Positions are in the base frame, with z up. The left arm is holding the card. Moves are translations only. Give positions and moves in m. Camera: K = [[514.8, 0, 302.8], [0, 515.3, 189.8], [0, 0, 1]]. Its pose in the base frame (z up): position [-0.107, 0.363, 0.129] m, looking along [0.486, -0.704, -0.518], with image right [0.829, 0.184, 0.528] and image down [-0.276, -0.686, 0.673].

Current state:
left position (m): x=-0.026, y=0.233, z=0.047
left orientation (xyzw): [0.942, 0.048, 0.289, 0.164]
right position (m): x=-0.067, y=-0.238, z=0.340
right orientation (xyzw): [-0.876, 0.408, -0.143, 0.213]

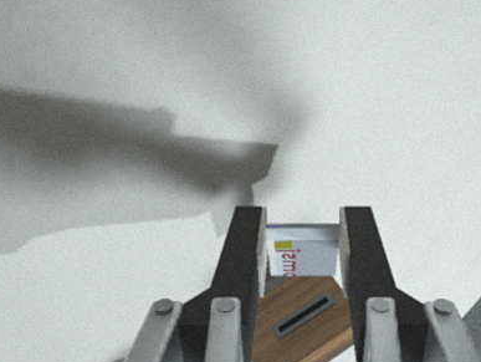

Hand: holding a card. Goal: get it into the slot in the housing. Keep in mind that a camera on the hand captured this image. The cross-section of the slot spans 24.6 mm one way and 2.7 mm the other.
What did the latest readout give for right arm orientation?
[-0.876, 0.408, -0.143, 0.213]
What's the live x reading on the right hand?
-0.067 m
